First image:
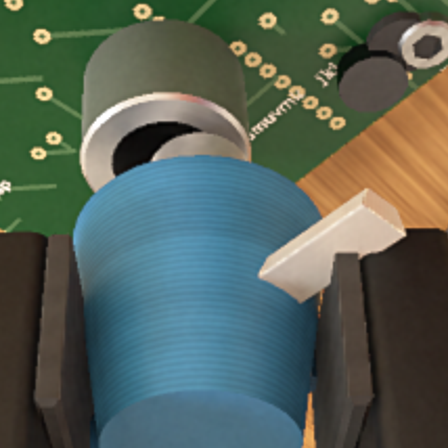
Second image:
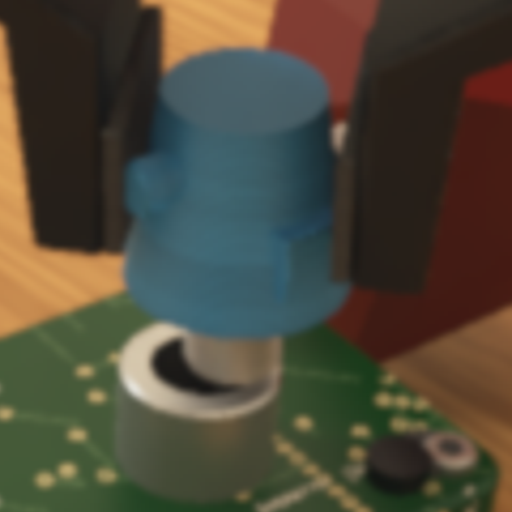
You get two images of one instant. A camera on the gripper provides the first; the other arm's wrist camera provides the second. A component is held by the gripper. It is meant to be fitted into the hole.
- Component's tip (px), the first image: (199, 169)
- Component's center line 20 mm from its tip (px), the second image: (240, 189)
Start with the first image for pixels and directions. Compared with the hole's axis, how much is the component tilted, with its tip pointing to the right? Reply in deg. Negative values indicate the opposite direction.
+2
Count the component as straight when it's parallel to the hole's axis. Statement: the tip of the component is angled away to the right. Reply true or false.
true
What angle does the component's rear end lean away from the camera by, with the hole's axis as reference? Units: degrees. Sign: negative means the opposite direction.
0
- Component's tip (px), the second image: (233, 357)
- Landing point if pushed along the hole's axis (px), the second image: (232, 367)
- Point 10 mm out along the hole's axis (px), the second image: (207, 283)
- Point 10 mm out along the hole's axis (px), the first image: (168, 239)
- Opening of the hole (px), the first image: (166, 163)
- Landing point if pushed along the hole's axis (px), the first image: (199, 160)
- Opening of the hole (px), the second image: (201, 364)
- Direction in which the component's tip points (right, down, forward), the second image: [-0.04, 0.76, 0.65]
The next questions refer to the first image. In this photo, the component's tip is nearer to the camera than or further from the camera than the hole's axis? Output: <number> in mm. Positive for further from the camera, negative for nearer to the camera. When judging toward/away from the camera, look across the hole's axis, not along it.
-0.3
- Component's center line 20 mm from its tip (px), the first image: (200, 334)
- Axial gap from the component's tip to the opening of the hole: 1.3 mm
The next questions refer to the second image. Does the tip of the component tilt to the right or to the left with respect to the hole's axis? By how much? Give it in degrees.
2° right
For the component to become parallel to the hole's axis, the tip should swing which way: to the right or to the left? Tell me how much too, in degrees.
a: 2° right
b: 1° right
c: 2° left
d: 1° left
c
